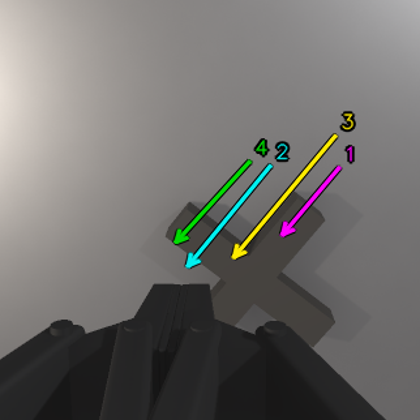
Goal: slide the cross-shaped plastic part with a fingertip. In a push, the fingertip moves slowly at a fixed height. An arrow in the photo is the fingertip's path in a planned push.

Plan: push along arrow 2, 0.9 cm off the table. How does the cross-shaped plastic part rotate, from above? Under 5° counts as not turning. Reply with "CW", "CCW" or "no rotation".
CCW
